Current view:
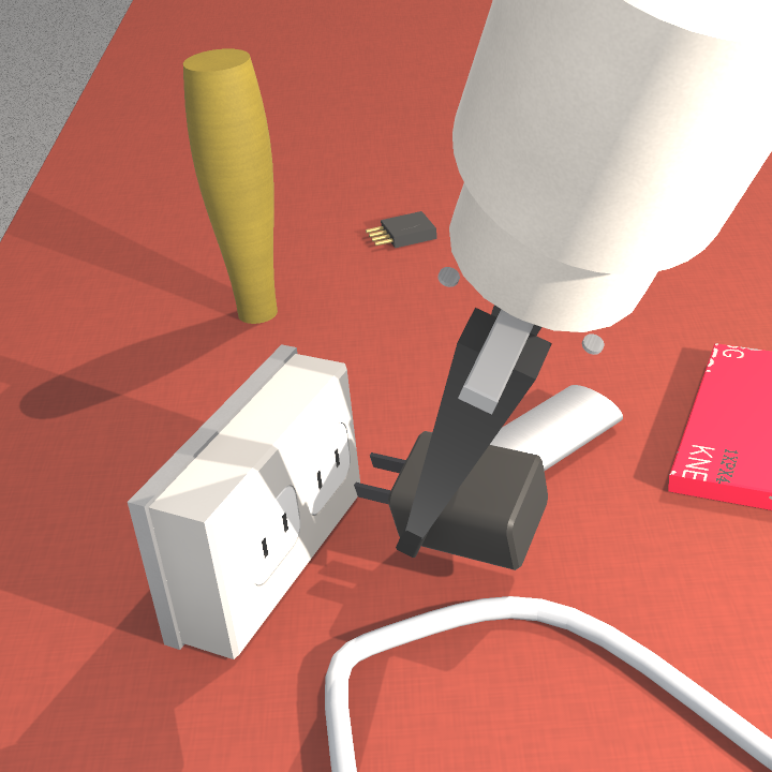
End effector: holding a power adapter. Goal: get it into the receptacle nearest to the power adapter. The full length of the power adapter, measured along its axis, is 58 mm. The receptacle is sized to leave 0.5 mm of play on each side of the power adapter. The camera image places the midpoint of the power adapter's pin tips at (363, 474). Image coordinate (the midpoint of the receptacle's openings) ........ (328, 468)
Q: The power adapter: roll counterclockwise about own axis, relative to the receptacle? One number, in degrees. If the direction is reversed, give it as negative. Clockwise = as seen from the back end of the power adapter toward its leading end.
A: 15
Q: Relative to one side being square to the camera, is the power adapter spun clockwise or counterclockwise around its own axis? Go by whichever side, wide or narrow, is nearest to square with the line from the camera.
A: clockwise
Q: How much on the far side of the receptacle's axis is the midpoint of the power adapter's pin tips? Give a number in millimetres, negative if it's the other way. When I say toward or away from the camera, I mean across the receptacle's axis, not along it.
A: -0.4
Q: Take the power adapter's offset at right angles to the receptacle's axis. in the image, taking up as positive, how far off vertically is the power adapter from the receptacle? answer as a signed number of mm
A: +0.9 mm
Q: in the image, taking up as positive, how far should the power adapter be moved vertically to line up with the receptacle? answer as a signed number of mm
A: -0.9 mm
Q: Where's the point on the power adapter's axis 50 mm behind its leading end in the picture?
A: (505, 507)
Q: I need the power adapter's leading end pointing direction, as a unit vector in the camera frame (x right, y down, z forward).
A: [-0.90, -0.18, 0.40]
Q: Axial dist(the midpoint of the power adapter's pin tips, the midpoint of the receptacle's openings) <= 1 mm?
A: no
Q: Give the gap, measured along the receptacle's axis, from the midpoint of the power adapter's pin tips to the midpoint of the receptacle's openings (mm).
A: 13.2 mm
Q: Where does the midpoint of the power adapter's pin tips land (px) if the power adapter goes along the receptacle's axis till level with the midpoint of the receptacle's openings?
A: (328, 466)
